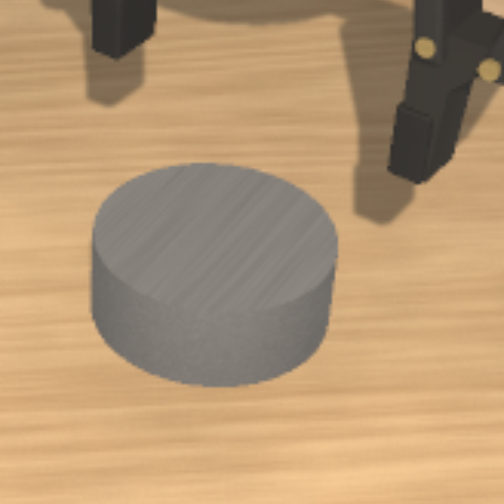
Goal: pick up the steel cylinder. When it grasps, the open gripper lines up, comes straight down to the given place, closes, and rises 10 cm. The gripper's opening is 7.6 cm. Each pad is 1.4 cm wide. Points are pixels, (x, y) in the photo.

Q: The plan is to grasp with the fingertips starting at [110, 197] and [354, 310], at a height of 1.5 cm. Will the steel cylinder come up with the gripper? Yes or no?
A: Yes
